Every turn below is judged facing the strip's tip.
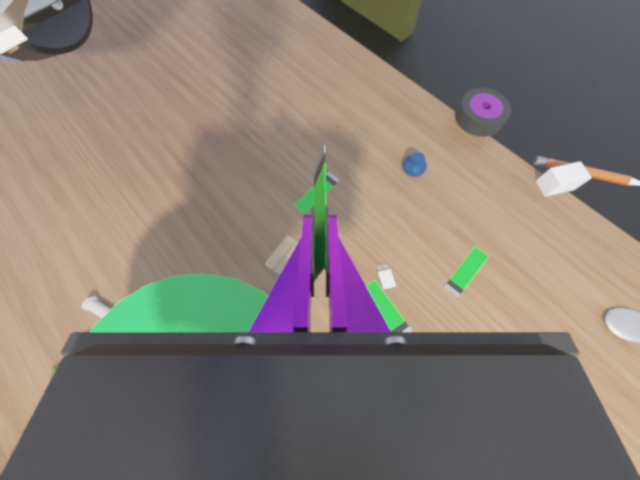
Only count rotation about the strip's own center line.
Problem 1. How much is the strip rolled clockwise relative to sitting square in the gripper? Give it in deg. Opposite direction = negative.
-16
